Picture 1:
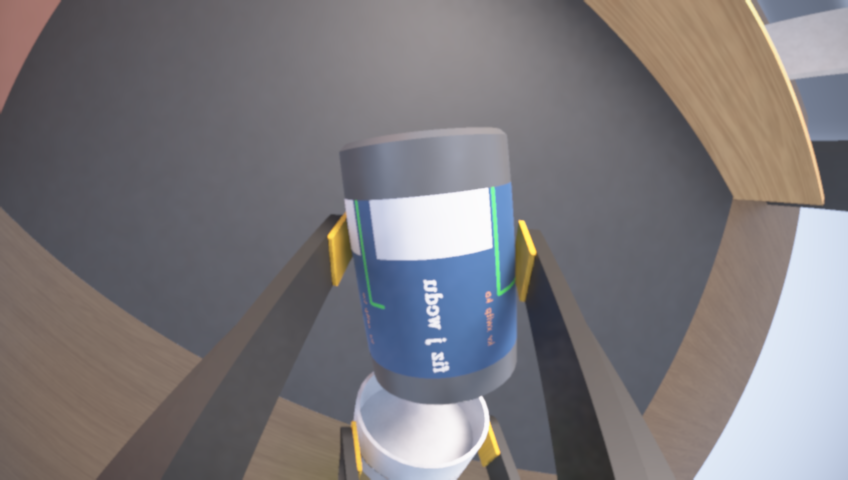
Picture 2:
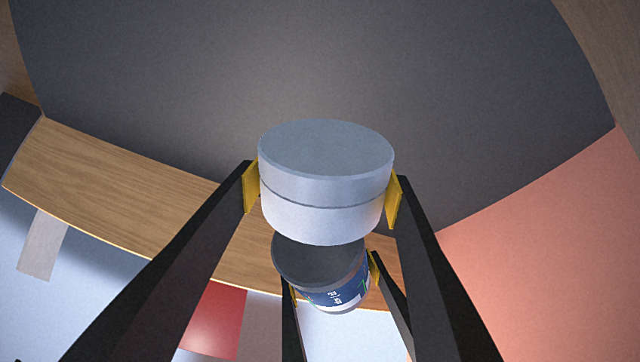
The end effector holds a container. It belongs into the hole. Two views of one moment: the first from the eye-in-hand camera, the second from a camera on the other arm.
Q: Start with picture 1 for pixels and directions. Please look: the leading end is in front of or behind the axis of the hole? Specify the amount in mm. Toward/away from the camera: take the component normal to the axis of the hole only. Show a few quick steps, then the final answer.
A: Picture 1: leading end at (445, 364), hole at (424, 408)
Picture 2: leading end at (314, 240), hole at (321, 202)
Let g be the gap along the axis, d the offset away from picture 1's camera, and s the offset to the right in picture 1
s ≈ 1.3 mm
In picture 1 it looks 19.1 mm out along the axis: 0.6 g + 0.8 d - 0.01 s = 19.1
In picture 2 it looks 22.2 mm out along the axis: 0.79 g - 0.53 d + 0.29 s = 22.2
Solving: g = 29.0 mm, d = 2.1 mm
=> 2.1 mm behind
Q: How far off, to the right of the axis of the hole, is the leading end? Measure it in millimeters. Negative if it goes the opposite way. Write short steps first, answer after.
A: Leading end at (445, 364), hole at (424, 408)
Gap along the axis ≈ 28.9 mm
Pushed straight in, it lands at (428, 405)
Its miss has a component of 3.1 px to the right
Scale that way ≈ 2.28 px/mm
Offset = 3.1 / 2.28 = 1.4 mm
=> 1.4
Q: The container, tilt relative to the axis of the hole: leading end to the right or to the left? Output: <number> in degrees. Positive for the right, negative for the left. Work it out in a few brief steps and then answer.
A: Leading end at (445, 364)
50 mm back along its center line: (432, 238)
If it were straight, that would be at (484, 255)
The difference has a component of 56.4 px to the left
At about 3.08 px/mm, that's 56.4 / 3.08 = 18.3 mm
Its tail end leans asin(18.3 / 50) = 21° that way, so its leading end points to the right
=> 21
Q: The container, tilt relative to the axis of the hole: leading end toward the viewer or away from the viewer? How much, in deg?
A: 10 degrees toward
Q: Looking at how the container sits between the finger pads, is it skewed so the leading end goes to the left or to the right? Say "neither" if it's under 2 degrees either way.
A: Right
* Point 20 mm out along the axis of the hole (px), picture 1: (434, 381)
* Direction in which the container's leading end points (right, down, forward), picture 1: [0.10, 0.97, 0.22]
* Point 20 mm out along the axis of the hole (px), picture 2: (319, 231)
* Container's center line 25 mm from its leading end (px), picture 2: (323, 257)
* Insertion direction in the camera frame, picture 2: [0.06, -0.84, -0.54]
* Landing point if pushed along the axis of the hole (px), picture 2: (317, 199)
